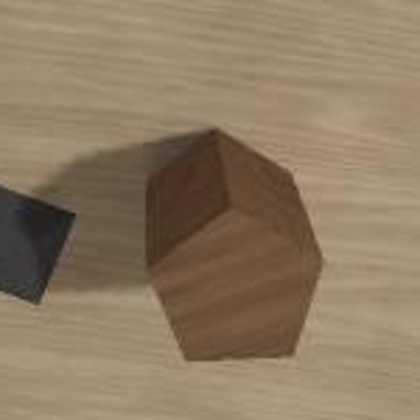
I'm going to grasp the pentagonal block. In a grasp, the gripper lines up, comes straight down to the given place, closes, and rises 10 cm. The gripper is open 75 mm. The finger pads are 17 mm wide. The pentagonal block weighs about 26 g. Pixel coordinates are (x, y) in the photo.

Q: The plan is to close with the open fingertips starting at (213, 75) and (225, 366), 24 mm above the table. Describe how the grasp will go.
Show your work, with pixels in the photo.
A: Way in: clear.
The fingers overlap it by 20 mm from their tips.
Width at the pads: 35 mm
Once gripped, the pads press on it head-on.
Weight: about 26 g
Center of mass: (227, 241), 2 mm horizontally from the middle of where it's gripped
The pads can hold that.
Answer: It's held firmly, and lifts cleanly.
